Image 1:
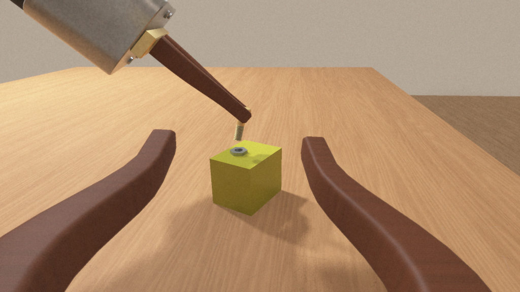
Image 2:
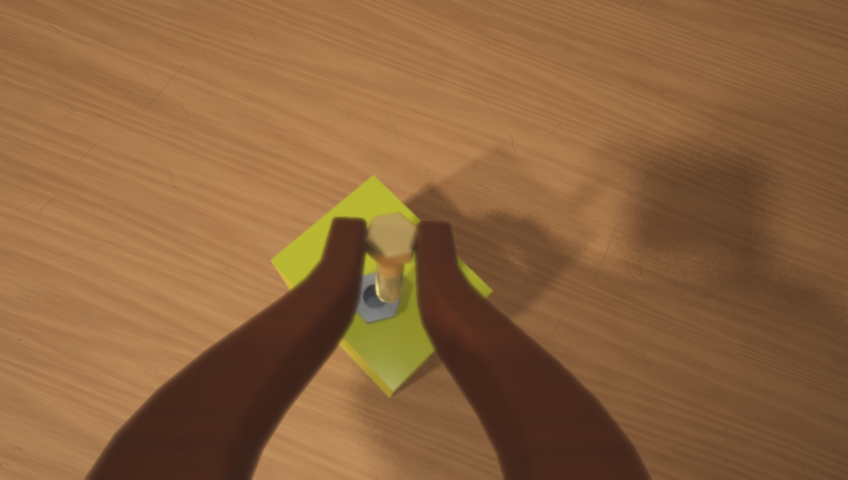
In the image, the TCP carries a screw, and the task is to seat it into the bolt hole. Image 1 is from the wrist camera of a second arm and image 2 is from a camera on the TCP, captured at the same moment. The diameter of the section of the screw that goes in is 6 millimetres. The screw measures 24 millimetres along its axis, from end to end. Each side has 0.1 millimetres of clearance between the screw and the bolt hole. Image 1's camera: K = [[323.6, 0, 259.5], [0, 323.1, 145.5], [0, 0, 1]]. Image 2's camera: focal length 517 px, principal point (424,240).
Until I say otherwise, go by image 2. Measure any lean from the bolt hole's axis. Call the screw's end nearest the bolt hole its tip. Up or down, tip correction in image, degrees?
Up 14°
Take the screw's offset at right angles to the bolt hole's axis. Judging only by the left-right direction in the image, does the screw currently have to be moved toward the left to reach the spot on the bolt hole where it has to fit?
Yes
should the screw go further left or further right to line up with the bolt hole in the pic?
further left
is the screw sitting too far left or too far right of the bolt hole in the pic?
too far right
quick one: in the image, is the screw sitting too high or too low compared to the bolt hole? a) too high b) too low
b
